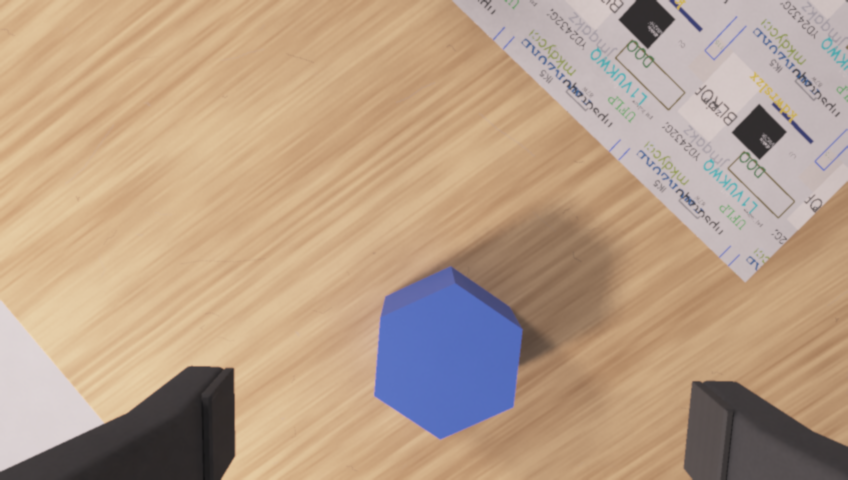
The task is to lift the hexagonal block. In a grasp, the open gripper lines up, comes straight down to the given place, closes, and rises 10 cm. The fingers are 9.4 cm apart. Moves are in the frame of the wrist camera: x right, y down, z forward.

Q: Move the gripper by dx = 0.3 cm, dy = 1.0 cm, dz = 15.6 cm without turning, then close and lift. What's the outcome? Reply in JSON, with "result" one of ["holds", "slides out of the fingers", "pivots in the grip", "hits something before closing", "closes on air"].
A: {"result": "holds"}

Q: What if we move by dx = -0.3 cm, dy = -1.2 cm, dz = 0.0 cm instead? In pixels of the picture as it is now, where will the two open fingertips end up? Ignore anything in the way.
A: [220, 351] and [671, 364]

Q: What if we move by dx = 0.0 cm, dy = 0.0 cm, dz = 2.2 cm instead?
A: [262, 387] and [649, 398]

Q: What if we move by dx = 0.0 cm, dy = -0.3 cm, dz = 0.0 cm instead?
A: [235, 396] and [686, 408]

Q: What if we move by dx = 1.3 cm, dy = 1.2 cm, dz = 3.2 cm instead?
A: [323, 422] and [684, 432]
